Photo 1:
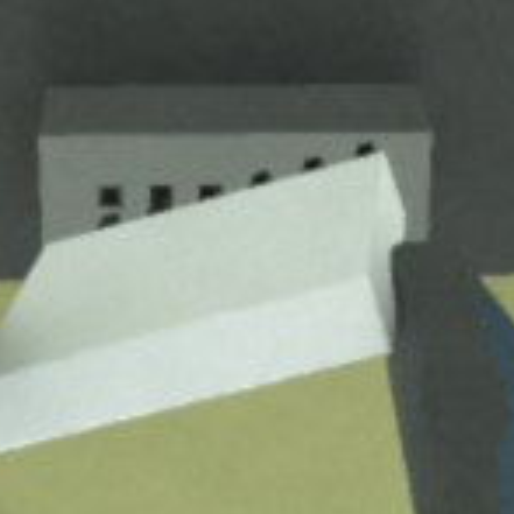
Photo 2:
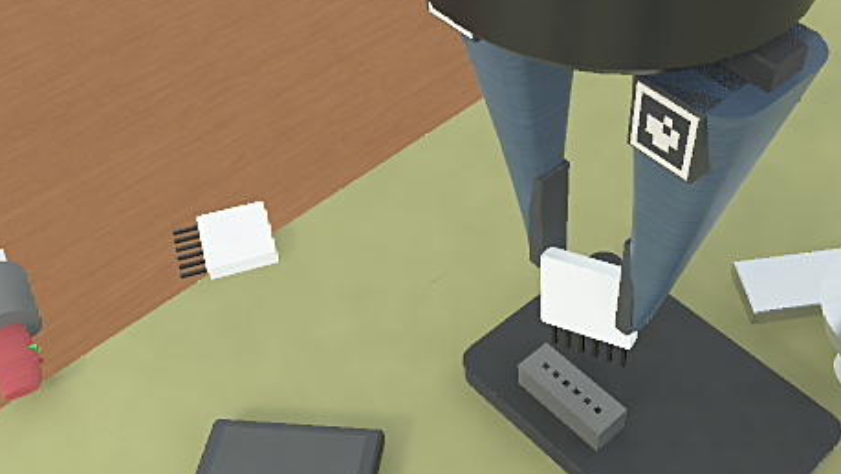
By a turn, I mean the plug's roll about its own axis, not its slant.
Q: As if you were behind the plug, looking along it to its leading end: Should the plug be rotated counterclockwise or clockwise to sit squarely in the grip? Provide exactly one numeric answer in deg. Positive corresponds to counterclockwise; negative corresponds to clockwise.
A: -19
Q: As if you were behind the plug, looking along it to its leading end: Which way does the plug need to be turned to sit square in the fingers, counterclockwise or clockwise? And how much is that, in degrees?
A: clockwise, 19°
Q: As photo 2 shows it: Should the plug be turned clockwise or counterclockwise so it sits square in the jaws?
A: clockwise
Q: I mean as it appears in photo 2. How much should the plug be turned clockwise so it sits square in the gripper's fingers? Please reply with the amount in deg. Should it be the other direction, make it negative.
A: 19
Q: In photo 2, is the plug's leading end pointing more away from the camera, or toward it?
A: away
